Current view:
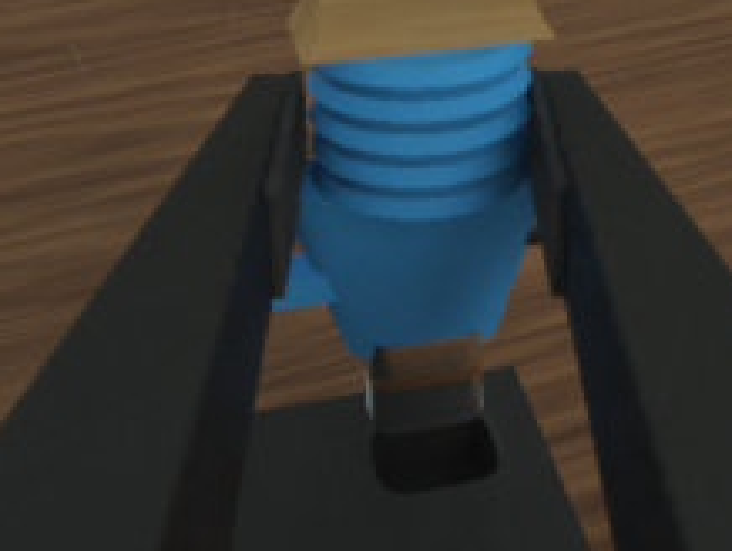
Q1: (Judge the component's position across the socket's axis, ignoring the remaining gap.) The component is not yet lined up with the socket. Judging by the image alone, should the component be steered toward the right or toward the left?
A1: Toward the right

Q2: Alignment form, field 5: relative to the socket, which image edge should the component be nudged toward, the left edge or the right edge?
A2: Right edge

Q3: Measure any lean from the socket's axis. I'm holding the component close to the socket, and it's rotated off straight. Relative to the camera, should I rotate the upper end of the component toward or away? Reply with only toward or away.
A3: toward

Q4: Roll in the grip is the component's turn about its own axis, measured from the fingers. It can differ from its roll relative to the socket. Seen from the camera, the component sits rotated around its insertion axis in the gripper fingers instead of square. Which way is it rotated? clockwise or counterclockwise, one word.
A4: counterclockwise

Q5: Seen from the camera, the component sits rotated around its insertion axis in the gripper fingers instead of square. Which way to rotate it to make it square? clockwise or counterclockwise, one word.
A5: clockwise

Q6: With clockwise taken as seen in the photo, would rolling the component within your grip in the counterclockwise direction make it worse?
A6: Yes
